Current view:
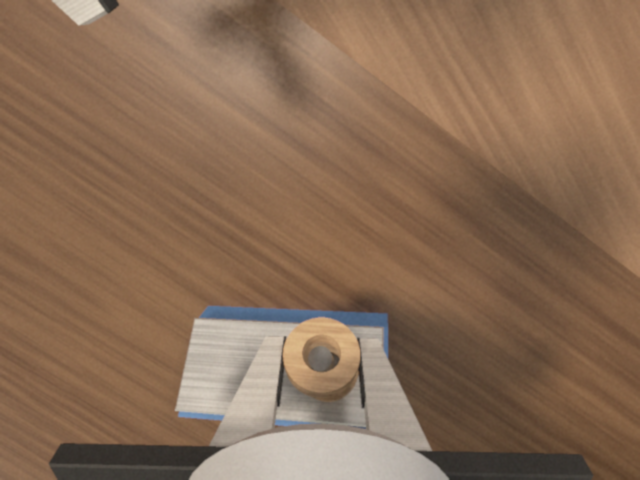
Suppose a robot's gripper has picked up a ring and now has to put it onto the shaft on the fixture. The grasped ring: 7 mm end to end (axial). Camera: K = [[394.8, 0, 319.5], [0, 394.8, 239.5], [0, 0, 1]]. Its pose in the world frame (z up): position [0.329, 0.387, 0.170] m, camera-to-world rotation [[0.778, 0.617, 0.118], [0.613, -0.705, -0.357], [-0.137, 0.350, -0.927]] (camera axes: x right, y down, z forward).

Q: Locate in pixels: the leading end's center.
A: (321, 360)

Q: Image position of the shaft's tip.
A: (320, 358)

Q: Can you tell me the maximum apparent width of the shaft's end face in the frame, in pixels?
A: 25 px

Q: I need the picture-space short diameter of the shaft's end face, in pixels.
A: 24 px

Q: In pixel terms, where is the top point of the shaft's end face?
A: (320, 345)

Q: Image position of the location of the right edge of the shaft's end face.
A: (332, 358)

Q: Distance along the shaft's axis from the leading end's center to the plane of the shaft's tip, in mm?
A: Hard to tell from nearly end-on: about 2 to 18 mm. A look from the side would help.

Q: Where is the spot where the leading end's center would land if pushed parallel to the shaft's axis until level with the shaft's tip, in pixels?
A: (322, 361)

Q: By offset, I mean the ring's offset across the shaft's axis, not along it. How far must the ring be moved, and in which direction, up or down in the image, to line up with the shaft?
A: 1.3 mm up

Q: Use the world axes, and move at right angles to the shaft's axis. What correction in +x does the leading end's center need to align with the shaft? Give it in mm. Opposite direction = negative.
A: -1.3

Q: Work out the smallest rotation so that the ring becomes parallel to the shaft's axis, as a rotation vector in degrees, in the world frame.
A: [12, 5, 5]

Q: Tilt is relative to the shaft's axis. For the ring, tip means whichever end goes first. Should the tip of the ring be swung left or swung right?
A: It should be swung right.

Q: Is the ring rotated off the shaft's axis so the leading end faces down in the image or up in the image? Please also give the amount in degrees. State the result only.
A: down, 12°

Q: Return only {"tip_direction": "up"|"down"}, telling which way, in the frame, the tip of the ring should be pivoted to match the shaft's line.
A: {"tip_direction": "up"}

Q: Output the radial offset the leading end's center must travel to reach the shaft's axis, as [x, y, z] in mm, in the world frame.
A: [-1.3, 0.0, -0.8]

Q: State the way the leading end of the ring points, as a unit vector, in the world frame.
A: [0.46, -0.72, -0.52]
